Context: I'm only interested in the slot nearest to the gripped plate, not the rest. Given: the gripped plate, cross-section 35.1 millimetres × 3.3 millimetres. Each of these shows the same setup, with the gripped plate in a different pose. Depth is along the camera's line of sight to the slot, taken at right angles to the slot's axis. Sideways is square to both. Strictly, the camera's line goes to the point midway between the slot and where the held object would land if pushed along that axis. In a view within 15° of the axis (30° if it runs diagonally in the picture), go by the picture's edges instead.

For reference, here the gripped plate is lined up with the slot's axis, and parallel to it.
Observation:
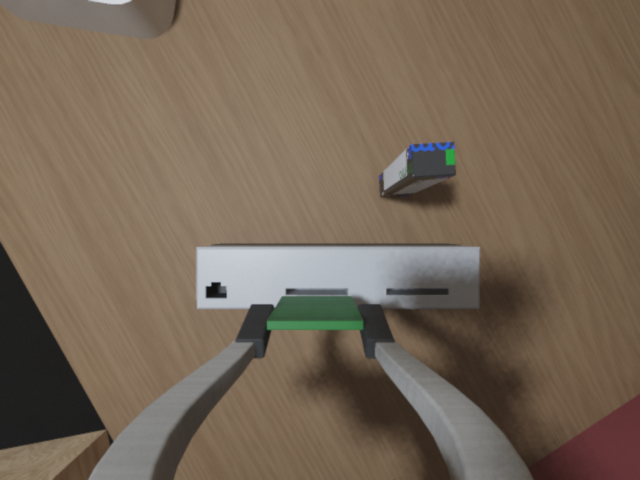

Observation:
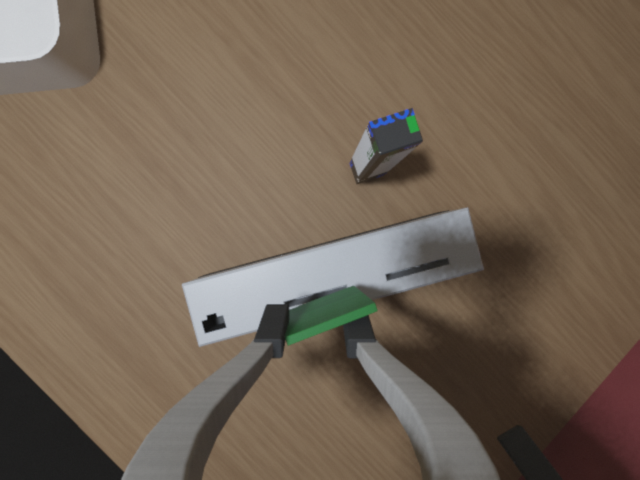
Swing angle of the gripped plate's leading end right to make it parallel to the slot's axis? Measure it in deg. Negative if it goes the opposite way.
3.1
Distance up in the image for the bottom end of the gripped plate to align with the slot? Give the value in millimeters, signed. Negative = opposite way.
-1
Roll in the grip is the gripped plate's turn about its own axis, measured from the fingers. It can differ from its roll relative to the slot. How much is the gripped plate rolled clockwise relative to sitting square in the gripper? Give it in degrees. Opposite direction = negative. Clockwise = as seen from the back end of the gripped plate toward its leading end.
-20.0
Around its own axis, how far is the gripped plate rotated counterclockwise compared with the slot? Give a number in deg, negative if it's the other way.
5.0
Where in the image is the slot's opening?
(316,296)

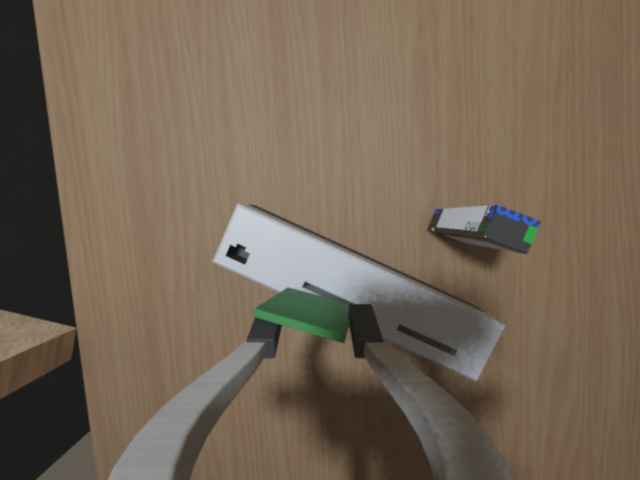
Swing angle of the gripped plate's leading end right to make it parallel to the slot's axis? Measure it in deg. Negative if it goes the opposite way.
-8.9
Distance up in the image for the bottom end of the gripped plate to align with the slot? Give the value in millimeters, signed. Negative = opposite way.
-3
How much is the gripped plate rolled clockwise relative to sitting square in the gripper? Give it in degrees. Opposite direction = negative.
13.0
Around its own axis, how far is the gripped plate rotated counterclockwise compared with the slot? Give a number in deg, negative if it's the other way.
11.7
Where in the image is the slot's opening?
(332,297)

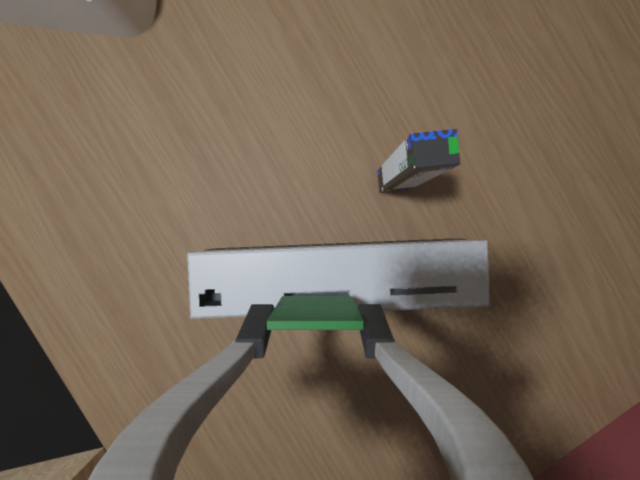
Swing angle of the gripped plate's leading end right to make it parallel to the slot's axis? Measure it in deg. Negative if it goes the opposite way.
0.0
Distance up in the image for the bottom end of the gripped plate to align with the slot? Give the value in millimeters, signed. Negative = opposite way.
0
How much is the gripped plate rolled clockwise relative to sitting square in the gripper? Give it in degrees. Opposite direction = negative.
0.0
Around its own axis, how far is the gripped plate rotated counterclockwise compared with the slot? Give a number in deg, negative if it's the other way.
-2.4
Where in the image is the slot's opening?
(316,295)

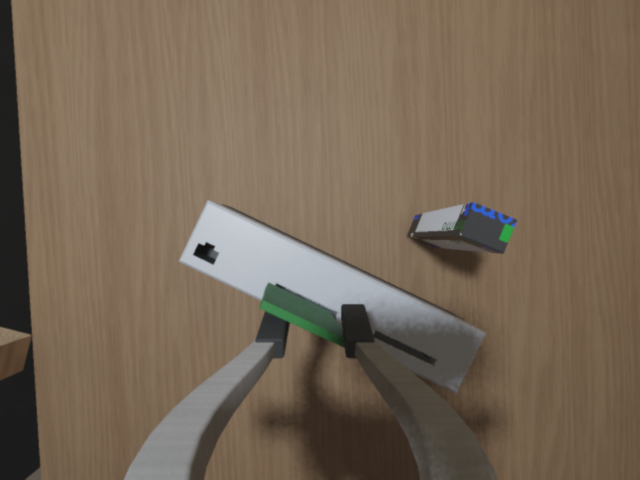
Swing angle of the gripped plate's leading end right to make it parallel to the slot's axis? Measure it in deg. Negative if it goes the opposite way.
7.2
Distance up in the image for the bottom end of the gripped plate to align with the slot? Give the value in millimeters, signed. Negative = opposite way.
-2
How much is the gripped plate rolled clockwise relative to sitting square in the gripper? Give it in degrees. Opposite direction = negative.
26.8
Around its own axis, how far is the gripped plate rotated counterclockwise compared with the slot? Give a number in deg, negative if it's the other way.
-1.2
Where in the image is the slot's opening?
(305,301)

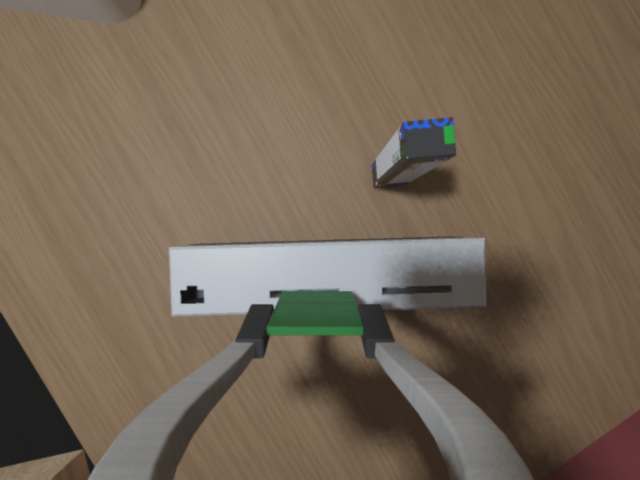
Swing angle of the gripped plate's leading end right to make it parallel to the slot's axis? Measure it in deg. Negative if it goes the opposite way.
-0.3
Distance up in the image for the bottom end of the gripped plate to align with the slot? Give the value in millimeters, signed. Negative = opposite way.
0
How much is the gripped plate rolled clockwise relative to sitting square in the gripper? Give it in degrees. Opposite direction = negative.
0.0
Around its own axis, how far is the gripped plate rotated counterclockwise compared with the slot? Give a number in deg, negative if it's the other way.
-1.7
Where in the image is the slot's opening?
(304,293)

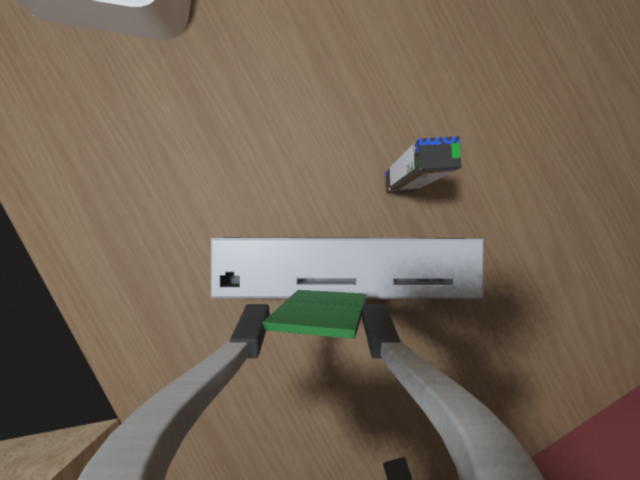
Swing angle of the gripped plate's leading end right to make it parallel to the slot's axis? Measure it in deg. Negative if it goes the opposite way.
-13.7
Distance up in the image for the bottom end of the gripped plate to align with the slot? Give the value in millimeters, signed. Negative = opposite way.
3
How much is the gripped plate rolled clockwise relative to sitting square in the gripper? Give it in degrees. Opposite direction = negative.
-0.9
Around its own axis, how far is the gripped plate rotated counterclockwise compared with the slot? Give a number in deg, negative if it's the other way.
0.2
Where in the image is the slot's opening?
(326,281)

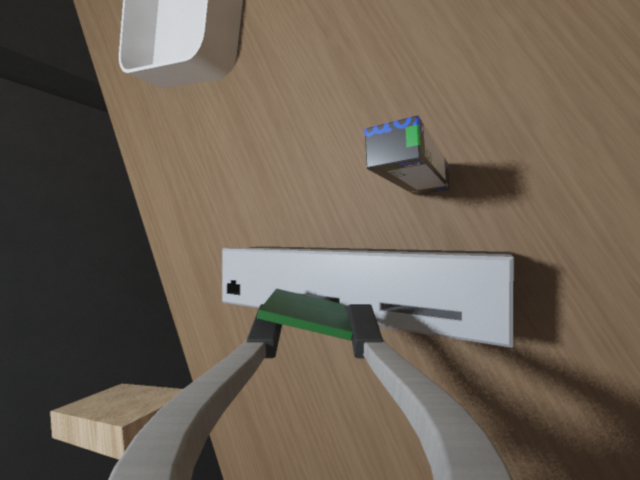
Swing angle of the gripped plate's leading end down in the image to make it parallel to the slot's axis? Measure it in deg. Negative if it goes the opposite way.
11.0
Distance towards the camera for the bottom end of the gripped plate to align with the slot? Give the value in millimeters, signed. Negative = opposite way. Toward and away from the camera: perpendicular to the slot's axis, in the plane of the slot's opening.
-6
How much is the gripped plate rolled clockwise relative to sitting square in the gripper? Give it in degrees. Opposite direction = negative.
13.6
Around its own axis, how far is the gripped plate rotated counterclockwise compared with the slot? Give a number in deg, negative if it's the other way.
-13.6
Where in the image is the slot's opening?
(309,298)
